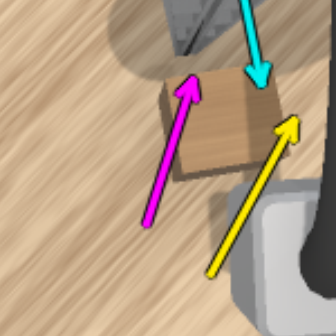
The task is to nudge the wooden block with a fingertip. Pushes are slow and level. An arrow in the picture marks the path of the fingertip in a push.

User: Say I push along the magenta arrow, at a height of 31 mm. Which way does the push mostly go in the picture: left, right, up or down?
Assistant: up

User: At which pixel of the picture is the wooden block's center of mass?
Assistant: [219, 125]

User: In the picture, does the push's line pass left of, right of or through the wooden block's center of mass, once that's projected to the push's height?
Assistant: Left of it

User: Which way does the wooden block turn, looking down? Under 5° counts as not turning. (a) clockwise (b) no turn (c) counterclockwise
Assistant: a
